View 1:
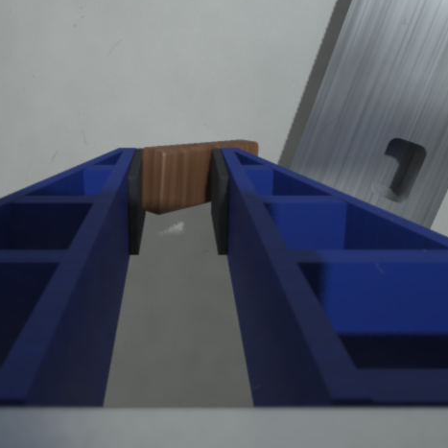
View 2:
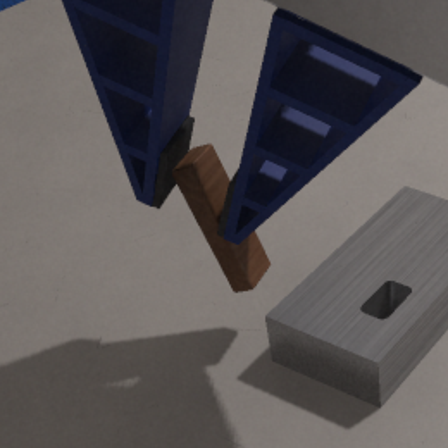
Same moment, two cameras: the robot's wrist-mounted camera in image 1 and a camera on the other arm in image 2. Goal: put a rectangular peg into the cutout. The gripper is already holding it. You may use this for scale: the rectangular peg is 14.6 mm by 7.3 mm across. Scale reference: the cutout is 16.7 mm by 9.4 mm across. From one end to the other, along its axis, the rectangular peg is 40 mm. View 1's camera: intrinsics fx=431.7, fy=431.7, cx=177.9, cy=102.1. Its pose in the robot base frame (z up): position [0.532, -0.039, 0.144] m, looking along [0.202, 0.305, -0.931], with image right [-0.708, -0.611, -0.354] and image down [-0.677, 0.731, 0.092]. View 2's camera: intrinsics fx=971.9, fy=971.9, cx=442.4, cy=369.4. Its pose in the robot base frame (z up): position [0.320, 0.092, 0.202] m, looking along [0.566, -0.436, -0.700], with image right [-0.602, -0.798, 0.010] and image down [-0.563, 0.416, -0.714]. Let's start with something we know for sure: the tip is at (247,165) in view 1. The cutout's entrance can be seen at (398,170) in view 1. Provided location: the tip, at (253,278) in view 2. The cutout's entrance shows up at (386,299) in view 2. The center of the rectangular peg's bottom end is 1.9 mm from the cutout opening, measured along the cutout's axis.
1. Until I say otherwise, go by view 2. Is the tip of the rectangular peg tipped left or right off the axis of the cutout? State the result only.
Right
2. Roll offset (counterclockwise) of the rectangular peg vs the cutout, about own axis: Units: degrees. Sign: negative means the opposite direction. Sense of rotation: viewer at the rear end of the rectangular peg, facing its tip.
+16.6
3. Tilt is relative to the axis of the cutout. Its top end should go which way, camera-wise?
Toward the camera.
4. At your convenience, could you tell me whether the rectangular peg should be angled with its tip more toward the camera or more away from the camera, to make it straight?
Away
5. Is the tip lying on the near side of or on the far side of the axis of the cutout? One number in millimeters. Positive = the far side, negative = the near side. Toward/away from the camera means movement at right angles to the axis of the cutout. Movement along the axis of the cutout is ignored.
+13
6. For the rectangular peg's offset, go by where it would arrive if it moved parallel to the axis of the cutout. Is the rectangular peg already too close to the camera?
No
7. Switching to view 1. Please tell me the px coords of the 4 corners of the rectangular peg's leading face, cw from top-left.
(238,138), (259,141), (256,192), (235,187)
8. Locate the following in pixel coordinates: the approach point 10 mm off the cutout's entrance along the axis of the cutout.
(403,180)
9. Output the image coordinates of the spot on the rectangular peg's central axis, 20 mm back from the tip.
(205,171)
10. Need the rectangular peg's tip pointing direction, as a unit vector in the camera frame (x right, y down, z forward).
[0.66, 0.02, 0.75]
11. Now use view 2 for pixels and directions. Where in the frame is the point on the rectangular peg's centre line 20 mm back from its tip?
(223,219)
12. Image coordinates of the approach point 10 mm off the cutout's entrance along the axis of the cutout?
(385,272)
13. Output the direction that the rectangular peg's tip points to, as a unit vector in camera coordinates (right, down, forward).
[0.32, 0.78, 0.53]
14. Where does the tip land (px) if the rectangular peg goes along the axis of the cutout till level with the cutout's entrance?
(253,283)
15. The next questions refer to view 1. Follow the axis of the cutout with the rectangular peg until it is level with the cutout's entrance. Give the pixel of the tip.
(248,163)
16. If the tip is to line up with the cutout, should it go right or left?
Right
